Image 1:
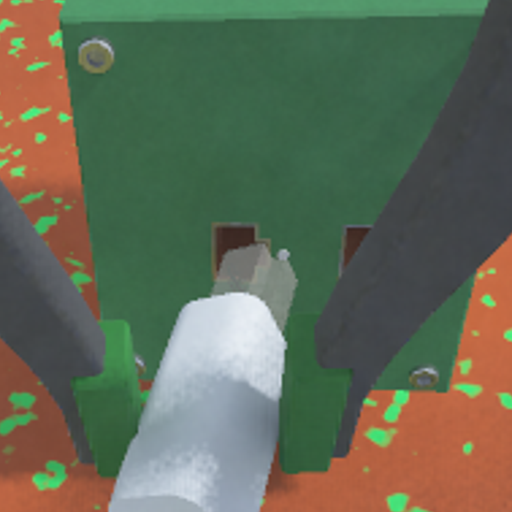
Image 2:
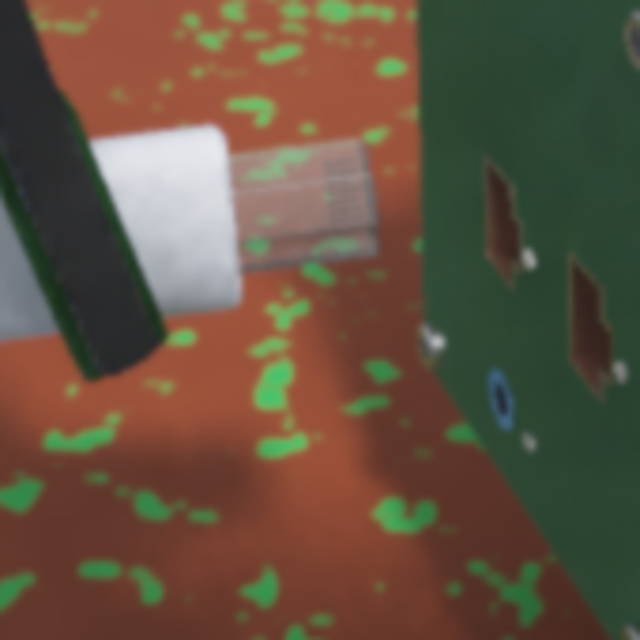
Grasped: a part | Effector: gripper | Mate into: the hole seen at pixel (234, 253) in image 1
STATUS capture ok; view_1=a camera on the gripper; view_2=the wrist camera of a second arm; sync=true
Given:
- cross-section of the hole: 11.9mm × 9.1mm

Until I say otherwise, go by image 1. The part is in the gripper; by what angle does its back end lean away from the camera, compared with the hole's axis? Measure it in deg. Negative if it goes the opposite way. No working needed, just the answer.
2
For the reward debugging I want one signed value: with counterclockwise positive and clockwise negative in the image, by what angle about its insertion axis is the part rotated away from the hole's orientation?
24°
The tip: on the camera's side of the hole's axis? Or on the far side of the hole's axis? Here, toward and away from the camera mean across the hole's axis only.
camera's side
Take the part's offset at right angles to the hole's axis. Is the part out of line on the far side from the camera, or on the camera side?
On the camera side, 9.9 mm.
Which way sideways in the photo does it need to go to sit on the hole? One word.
left
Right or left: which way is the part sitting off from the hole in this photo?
right
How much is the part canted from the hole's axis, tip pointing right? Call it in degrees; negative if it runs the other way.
9
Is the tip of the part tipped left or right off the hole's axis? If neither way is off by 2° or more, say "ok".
right
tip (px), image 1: (259, 274)
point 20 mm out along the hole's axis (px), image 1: (226, 329)
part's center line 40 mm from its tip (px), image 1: (197, 468)
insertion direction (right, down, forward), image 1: [0.14, -0.75, 0.65]
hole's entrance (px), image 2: (499, 222)
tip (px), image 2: (368, 195)
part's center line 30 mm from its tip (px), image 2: (86, 233)
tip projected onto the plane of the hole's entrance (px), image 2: (517, 166)
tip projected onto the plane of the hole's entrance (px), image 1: (264, 209)
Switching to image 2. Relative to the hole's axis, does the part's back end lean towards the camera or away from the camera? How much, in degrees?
away, 8°
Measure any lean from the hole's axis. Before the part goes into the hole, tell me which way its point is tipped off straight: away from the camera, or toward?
Toward
